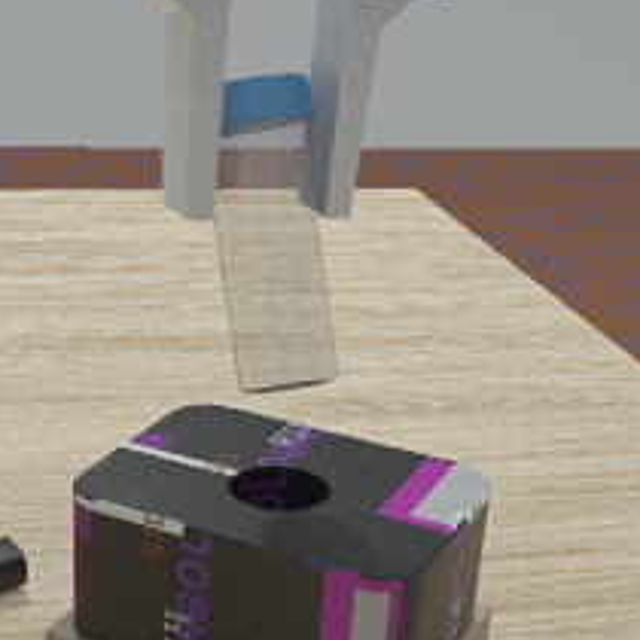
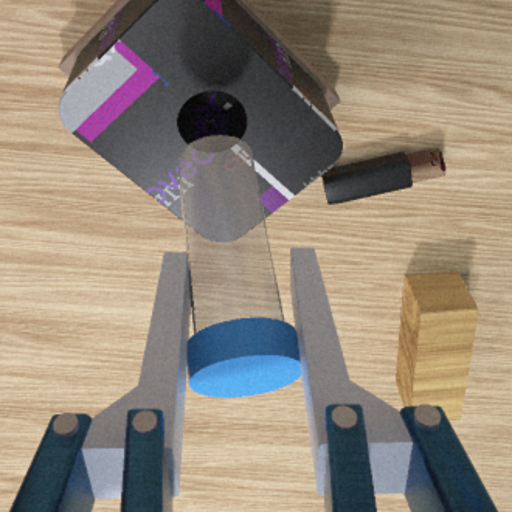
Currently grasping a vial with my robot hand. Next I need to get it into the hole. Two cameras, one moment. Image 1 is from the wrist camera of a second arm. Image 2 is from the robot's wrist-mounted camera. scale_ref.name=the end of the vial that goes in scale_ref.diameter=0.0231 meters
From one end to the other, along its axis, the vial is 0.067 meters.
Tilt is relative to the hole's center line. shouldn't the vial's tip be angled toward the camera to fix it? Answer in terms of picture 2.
no
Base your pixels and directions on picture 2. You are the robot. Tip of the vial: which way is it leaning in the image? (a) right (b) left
b
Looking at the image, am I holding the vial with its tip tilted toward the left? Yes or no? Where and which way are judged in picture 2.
Yes
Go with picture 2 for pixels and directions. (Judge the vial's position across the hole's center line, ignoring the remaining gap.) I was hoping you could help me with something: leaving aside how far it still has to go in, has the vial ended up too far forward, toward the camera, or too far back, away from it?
forward
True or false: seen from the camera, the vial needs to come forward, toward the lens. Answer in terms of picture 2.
False
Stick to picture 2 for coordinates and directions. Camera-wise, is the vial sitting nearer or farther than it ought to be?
nearer
